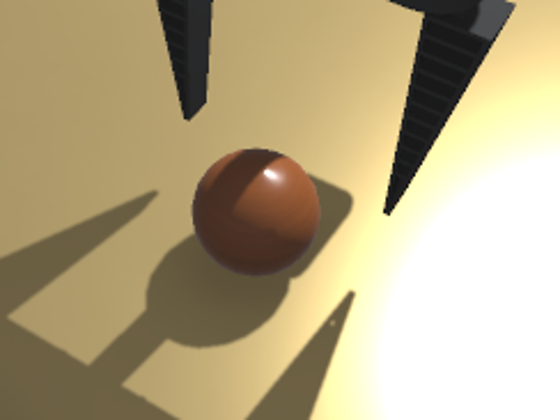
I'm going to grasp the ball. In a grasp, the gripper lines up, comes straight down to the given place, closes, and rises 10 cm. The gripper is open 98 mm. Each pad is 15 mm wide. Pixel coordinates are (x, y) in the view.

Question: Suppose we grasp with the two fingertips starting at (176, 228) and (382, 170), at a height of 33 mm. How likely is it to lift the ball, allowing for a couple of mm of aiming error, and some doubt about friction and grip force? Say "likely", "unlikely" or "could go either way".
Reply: likely
